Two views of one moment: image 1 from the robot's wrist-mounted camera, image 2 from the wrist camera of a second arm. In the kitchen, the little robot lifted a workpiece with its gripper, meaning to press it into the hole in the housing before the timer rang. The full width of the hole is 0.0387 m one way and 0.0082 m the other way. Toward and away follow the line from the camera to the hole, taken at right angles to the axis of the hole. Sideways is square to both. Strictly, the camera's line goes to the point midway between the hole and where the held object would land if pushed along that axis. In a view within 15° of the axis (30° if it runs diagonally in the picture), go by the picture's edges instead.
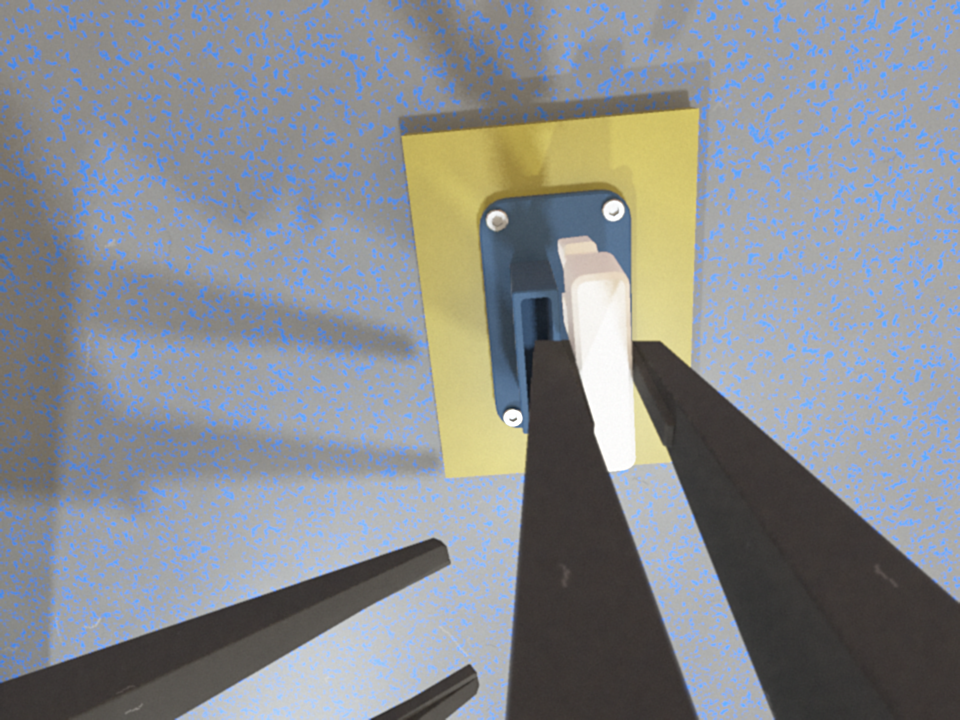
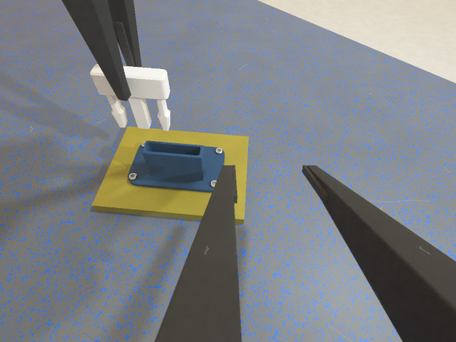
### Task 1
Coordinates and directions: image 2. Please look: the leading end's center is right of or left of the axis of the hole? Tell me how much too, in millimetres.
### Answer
left, 14.1 mm
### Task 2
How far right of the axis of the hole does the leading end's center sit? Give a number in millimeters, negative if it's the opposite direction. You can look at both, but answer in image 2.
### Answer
-14.1
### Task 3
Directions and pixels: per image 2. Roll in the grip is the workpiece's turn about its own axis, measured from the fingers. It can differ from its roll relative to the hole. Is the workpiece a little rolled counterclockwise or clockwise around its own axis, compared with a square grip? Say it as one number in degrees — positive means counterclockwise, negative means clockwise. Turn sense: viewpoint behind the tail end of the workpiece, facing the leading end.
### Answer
7
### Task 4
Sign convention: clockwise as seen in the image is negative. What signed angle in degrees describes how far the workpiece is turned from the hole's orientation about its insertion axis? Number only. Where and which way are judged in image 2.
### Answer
2
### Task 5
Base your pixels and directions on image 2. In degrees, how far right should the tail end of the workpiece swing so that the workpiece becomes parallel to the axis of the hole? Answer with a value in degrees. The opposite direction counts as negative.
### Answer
-1
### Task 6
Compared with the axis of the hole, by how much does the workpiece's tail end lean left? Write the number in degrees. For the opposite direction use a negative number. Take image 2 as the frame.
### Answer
-1
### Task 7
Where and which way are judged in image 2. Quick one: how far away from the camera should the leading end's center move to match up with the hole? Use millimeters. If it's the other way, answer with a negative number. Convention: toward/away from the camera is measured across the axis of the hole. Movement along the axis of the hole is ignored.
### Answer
-17.4
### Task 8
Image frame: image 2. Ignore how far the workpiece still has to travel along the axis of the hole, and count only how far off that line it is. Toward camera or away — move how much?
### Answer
17.4 mm toward the camera.
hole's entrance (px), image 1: (539, 365)
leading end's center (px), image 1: (577, 305)
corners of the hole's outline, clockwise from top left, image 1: (520, 299), (551, 296), (558, 426), (529, 428)
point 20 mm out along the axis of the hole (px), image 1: (545, 397)
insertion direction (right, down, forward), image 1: [0.01, -0.39, 0.92]
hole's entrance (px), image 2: (173, 148)
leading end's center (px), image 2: (145, 125)
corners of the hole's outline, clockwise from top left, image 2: (148, 142), (200, 146), (199, 155), (144, 150)
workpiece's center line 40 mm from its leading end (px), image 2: (129, 74)
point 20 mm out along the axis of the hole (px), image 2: (168, 128)
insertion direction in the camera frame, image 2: [-0.03, 0.58, 0.82]
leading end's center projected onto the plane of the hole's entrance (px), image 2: (148, 136)
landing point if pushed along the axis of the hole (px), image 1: (572, 291)
